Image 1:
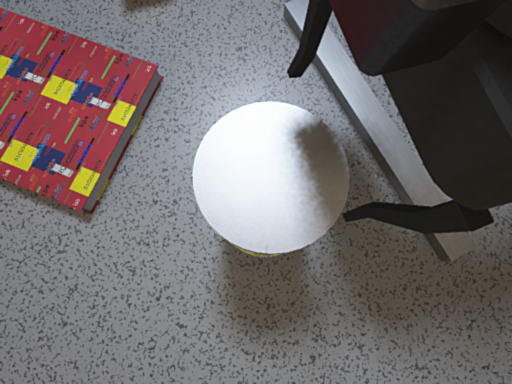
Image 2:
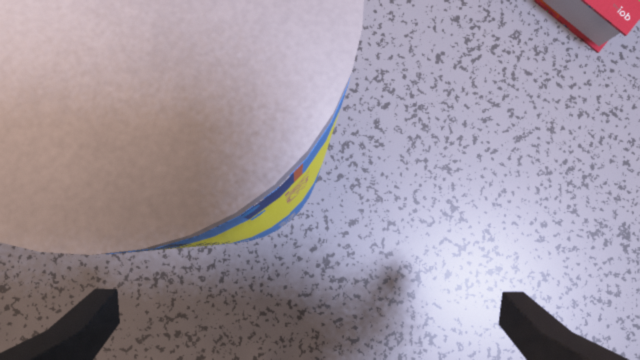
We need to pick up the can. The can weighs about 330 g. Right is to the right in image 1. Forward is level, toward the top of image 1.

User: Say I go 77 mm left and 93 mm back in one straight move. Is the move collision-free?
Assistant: No.
